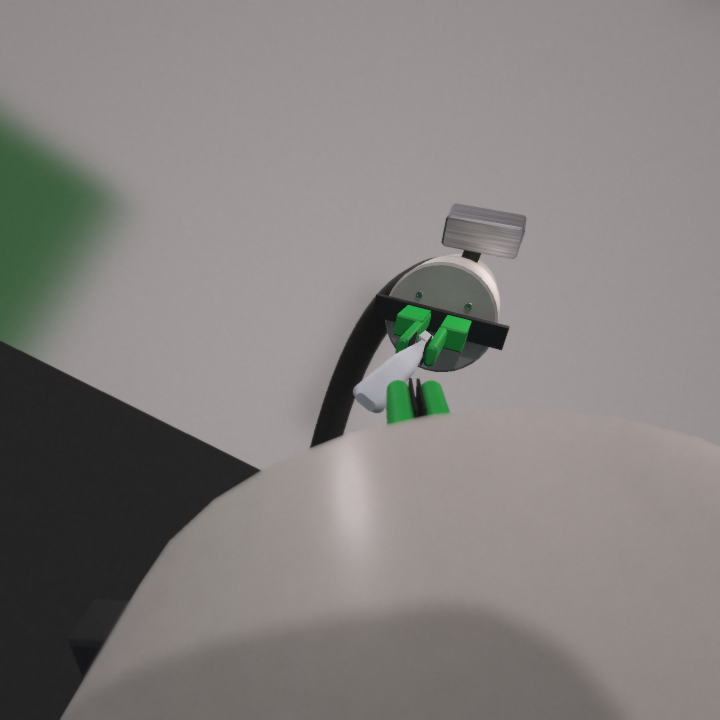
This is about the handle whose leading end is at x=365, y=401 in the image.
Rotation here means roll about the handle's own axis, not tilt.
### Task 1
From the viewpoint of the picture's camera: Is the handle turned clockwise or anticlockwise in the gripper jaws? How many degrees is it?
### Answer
23 degrees clockwise
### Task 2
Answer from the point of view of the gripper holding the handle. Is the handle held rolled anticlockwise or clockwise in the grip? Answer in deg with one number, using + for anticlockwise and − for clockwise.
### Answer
23
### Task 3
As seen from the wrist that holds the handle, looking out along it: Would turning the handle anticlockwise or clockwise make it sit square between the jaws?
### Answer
clockwise
